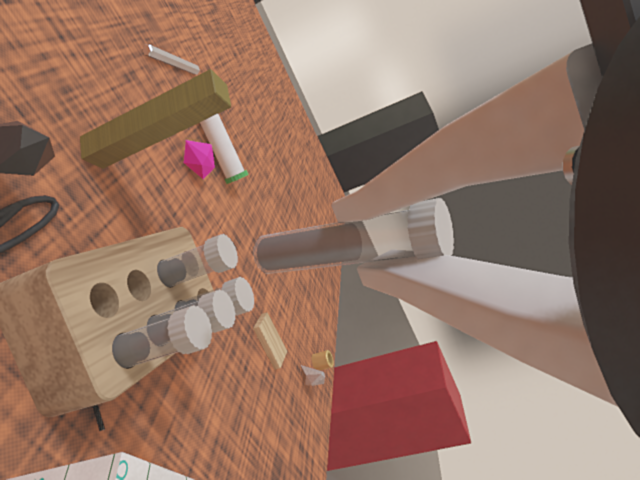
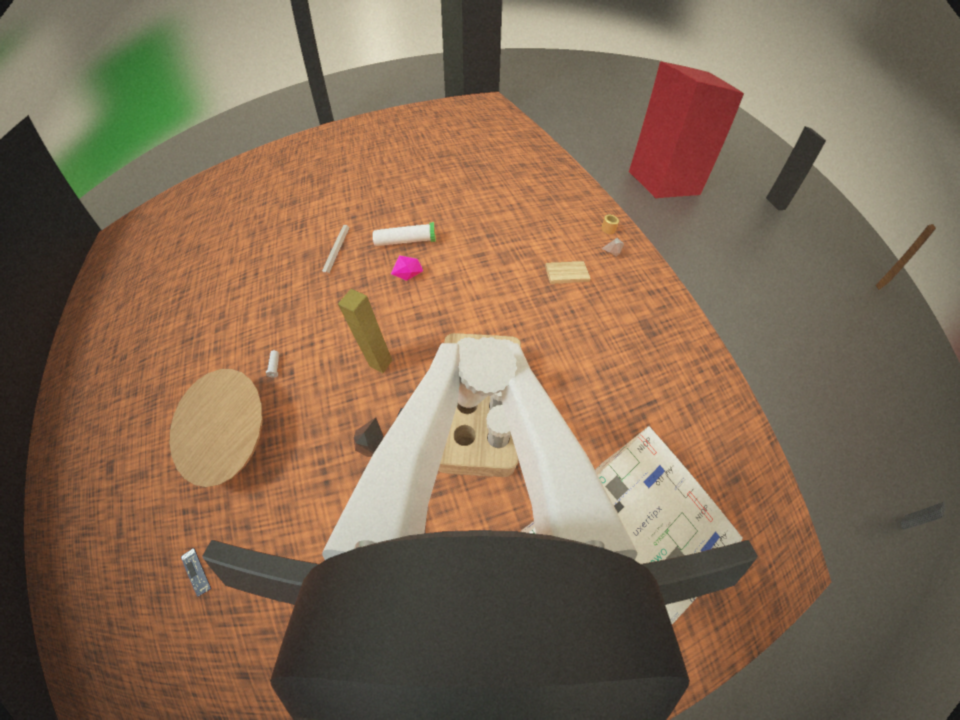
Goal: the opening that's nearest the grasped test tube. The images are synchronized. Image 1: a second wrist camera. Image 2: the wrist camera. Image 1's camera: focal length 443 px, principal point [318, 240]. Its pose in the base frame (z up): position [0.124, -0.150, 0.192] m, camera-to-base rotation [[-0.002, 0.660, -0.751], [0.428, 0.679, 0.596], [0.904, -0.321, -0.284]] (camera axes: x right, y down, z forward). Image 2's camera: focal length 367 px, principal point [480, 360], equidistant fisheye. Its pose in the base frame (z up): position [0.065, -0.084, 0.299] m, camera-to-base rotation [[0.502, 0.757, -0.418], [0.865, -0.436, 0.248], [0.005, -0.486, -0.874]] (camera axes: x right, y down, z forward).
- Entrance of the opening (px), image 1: [104, 300]
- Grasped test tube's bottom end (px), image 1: [264, 254]
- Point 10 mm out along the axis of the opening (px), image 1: [121, 293]
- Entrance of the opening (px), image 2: [464, 435]
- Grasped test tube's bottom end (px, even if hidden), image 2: [468, 393]
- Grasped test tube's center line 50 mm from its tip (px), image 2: [480, 376]
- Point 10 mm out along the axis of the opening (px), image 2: [464, 431]
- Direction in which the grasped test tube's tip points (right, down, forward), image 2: [-0.12, 0.22, 0.97]
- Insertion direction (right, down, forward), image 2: [-0.01, 0.49, 0.87]
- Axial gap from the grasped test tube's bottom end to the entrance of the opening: 83.8 mm
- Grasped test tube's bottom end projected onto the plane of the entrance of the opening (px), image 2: [471, 438]
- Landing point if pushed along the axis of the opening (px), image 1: [106, 311]
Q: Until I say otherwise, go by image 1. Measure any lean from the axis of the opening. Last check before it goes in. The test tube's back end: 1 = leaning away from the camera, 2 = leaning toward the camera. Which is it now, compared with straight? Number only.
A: 2
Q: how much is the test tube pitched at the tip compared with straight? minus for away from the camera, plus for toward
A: -15°
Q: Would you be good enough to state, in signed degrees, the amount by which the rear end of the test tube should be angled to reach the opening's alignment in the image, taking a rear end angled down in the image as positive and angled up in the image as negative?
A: -9°
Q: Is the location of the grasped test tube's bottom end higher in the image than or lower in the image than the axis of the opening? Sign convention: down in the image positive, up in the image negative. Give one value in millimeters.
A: 5.2
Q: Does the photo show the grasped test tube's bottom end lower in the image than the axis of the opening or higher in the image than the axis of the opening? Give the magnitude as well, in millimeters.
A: Lower, 5.2 mm
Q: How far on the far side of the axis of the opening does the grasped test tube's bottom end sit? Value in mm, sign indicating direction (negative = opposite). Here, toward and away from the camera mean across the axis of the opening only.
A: -1.8
